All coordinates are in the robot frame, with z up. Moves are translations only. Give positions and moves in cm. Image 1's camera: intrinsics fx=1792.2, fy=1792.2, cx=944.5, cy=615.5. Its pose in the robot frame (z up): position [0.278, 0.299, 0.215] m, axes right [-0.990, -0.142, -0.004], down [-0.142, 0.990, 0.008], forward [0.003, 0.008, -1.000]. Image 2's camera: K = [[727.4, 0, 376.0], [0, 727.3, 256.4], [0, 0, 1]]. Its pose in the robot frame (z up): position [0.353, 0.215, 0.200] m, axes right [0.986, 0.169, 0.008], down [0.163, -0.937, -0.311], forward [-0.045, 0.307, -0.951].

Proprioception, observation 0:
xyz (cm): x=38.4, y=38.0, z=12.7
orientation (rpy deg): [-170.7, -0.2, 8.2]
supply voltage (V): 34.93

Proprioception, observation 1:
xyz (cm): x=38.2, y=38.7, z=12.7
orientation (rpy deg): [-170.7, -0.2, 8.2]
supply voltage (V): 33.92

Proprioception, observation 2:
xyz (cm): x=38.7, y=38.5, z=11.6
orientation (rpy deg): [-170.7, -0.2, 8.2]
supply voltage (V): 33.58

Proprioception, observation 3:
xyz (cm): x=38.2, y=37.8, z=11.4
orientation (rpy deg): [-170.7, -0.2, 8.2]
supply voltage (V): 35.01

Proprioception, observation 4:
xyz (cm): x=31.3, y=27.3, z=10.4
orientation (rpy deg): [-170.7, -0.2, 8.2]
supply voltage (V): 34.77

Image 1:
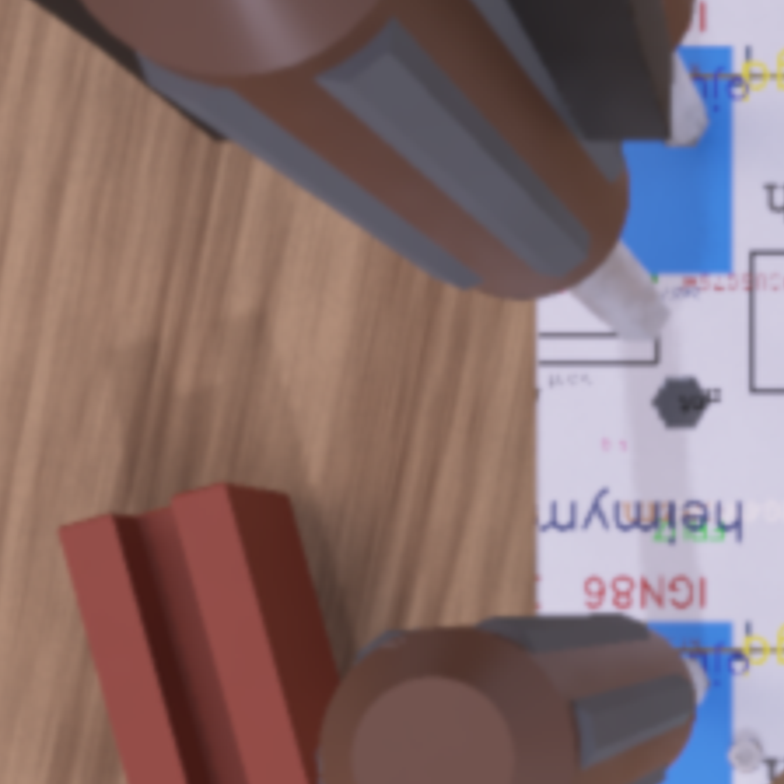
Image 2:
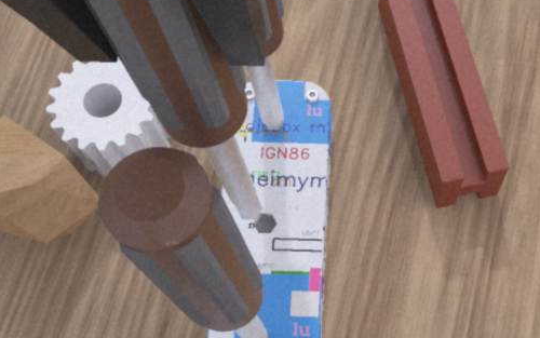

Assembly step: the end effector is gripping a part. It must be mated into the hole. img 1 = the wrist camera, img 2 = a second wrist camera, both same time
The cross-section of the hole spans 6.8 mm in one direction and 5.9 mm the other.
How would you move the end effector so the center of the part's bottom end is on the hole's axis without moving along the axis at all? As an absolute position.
x=31.2, y=27.9, z=10.4

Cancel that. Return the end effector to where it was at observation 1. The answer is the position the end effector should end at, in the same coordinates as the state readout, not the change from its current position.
x=38.2, y=38.7, z=12.7
